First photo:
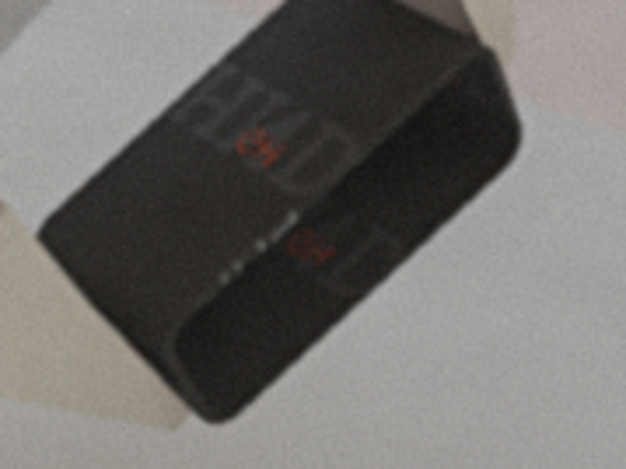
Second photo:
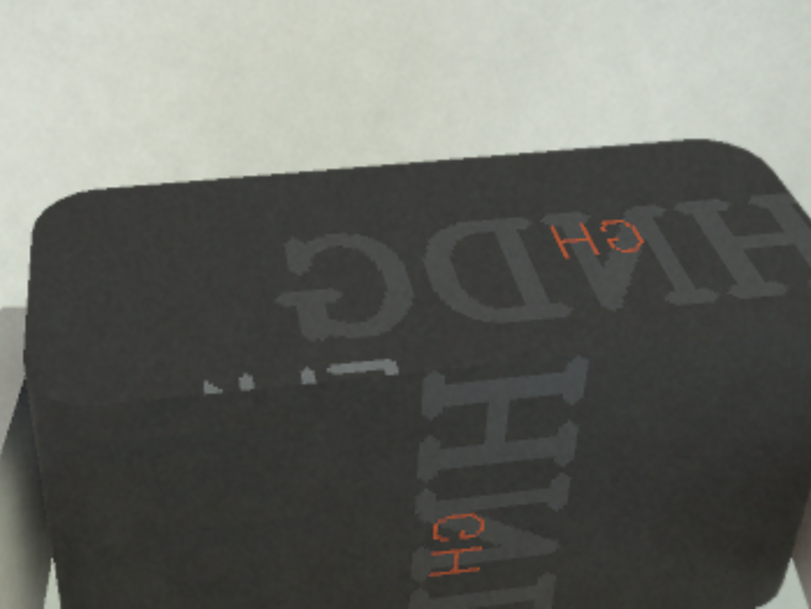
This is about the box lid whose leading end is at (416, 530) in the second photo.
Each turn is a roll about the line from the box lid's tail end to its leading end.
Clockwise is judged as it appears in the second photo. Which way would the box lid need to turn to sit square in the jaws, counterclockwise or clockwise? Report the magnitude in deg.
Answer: 8° clockwise

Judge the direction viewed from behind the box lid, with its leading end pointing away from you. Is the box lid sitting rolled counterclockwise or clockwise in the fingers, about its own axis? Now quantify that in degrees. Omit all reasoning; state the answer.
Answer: 8° counterclockwise

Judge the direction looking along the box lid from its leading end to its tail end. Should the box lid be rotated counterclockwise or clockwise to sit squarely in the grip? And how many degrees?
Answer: 8° counterclockwise

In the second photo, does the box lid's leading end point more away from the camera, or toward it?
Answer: Away
